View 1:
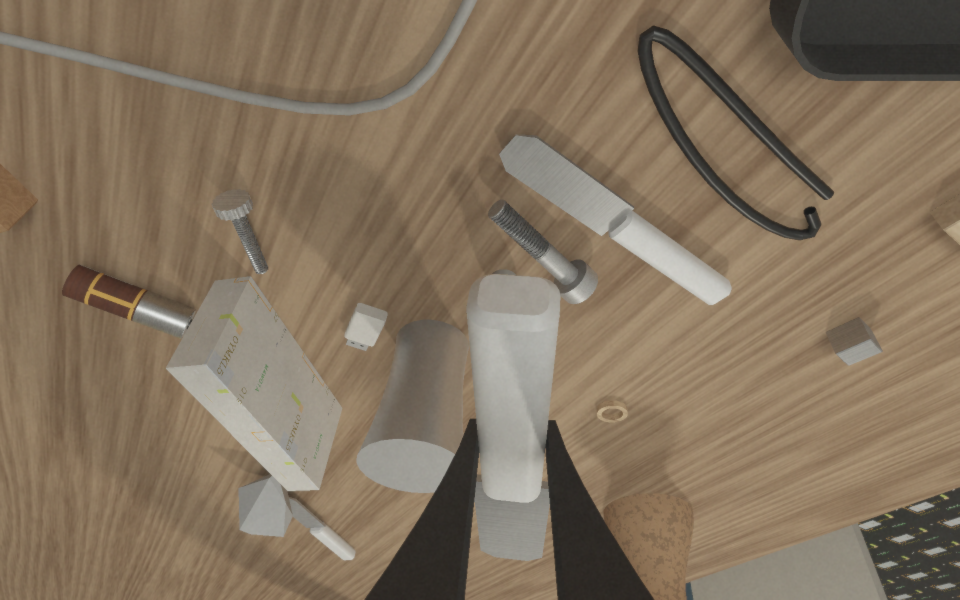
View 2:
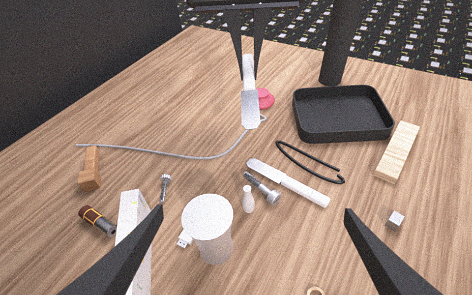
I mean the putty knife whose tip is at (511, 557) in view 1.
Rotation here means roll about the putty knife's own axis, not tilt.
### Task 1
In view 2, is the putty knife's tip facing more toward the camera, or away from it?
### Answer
Toward

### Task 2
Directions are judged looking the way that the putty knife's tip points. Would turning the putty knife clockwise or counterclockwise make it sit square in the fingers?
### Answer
Counterclockwise
